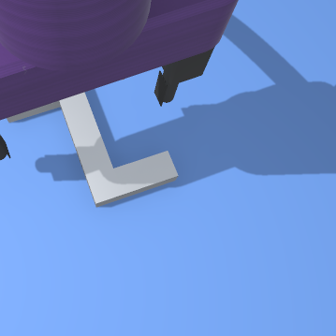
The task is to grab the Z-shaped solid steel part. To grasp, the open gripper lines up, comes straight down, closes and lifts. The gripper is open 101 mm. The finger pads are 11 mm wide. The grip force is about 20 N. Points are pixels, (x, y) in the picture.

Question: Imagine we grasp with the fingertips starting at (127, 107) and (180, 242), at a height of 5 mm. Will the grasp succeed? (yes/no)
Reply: yes
